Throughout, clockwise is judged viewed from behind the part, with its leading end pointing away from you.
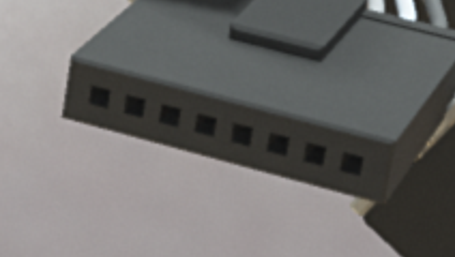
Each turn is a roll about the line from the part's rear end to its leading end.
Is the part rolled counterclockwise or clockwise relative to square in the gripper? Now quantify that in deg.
31° clockwise

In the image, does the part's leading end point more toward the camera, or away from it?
Toward
